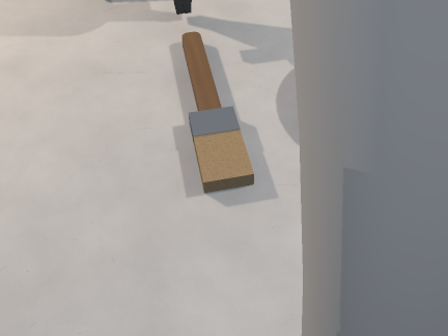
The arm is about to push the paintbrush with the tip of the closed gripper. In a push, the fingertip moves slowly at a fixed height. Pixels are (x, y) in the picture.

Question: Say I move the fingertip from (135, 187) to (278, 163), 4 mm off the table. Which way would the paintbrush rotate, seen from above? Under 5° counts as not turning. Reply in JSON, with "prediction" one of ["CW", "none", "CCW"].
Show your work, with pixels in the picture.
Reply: In the picture, it goes mostly right.
The center of mass is at (209, 110).
The push's line passes below the center of mass.
Pushing right, below the center of mass, turns it counterclockwise.
Answer: {"prediction": "CCW"}
